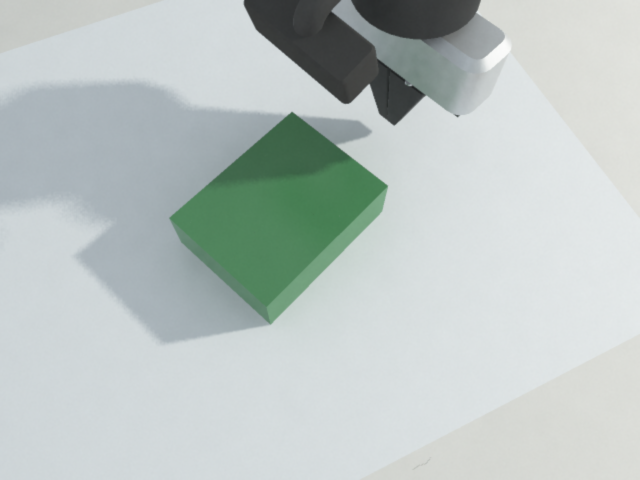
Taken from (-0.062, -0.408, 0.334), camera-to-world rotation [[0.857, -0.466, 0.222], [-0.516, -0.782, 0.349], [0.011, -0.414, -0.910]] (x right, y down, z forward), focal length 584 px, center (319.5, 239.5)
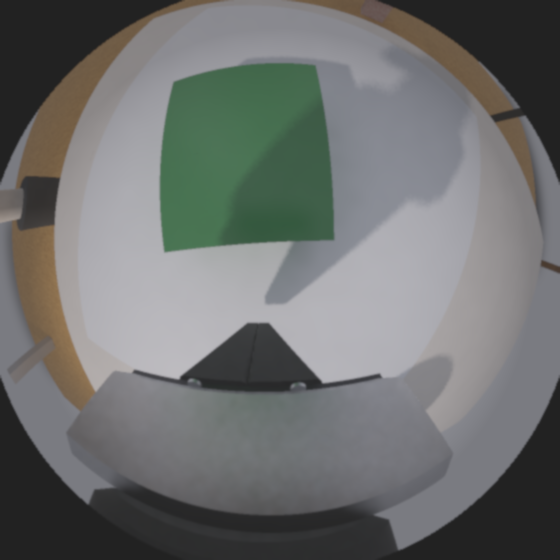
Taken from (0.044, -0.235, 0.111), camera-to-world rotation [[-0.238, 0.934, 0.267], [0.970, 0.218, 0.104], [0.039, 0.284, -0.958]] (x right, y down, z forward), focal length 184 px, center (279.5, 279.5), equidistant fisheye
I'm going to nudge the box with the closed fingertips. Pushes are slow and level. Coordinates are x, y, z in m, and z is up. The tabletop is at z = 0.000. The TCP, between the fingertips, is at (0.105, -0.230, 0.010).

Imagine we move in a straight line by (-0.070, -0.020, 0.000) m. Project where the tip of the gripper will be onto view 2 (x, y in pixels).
(248, 205)

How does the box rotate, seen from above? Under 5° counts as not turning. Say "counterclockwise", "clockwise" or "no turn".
no turn

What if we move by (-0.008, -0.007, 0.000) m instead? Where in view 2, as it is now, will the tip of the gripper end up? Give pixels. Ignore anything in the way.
(249, 312)

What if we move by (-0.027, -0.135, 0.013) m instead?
(89, 249)

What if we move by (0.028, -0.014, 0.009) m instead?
(229, 362)

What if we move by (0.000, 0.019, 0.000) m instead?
(287, 331)

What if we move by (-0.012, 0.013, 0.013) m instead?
(283, 324)
